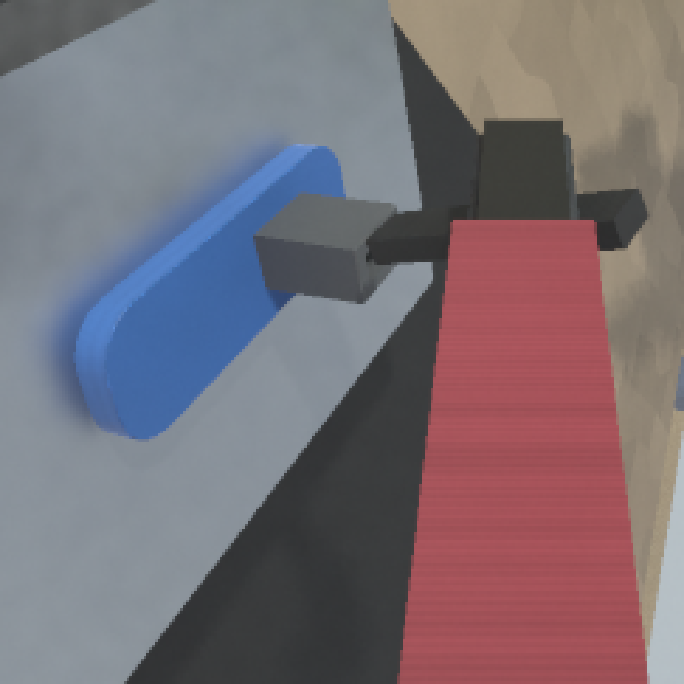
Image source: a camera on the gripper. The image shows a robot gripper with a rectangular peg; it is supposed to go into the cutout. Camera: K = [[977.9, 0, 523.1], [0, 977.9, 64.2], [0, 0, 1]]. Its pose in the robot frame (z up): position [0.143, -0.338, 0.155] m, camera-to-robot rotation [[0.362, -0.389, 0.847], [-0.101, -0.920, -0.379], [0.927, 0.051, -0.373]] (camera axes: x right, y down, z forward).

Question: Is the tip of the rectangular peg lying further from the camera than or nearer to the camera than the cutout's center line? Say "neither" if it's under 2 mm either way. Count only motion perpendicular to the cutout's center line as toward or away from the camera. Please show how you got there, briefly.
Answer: Leading end at [386, 238], cutout at [381, 253]
Gap along the axis ≈ 11.3 mm
Pushed straight in, it lands at [330, 230]
Its miss has a component of 54.1 px nearer to the camera
Scale that way ≈ 2.78 px/mm
Offset = 54.1 / 2.78 = 19.5 mm
Final answer: nearer
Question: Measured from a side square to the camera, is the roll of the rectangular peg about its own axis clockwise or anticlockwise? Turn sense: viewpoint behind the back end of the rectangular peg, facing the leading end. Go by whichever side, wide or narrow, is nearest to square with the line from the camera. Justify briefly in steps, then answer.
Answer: Across its leading end, its midline runs from [381, 225] to [392, 250]
Square to the camera, that would run from [385, 223] to [387, 252]
So it's rolled about 29° anticlockwise
Final answer: anticlockwise
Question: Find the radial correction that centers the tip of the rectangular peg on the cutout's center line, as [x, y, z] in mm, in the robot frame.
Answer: [14.0, -13.8, 0.0]
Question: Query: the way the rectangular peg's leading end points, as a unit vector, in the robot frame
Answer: [0.12, -0.28, -0.95]
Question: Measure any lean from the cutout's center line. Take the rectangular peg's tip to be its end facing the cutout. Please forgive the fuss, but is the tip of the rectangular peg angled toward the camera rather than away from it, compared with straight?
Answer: No
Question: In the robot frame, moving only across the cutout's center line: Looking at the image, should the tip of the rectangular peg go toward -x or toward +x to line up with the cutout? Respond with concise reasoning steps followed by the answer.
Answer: Move toward the bottom of the picture ≈ 2.8 mm, along [-0.59, -0.80, 0.00]
Move further from the camera ≈ 19.5 mm, along [0.80, -0.59, 0.00]
x: 2.8 × -0.59 + 19.5 × 0.8 = 13.9 mm
Final answer: +x
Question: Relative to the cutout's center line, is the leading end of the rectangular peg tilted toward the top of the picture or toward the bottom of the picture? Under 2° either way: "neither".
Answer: down
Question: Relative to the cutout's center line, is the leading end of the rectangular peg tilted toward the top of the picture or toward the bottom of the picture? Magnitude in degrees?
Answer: 9° down
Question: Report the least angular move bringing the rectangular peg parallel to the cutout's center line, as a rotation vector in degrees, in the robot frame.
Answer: [16, 7, 0]
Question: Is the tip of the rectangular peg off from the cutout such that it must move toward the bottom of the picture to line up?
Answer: yes
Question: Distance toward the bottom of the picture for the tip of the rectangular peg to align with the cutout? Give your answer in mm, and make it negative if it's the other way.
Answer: 2.8
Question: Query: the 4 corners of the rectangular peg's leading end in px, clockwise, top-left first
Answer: [364, 240], [396, 211], [407, 236], [376, 265]
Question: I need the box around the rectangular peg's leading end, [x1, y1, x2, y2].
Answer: [364, 211, 407, 265]
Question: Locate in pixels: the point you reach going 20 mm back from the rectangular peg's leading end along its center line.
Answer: [478, 230]
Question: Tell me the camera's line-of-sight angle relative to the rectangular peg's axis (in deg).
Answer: 47
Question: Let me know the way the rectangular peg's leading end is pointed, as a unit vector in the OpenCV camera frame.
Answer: [-0.81, 0.16, 0.56]
